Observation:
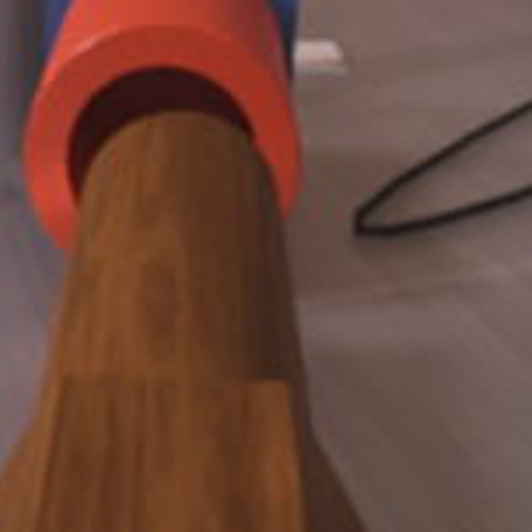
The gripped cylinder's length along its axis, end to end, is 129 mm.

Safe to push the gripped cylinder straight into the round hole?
No. Move the gripped cylinder 3.0 mm left. Then slide it straight in.
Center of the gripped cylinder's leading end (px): (180, 212)
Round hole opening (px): (162, 164)
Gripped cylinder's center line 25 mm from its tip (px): (178, 276)
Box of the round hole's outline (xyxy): [66, 65, 259, 257]
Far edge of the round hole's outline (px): (157, 257)
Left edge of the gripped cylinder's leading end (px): (80, 206)
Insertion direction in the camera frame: [0.01, -0.51, 0.86]
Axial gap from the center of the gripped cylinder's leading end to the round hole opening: 21.9 mm
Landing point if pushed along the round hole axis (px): (182, 165)
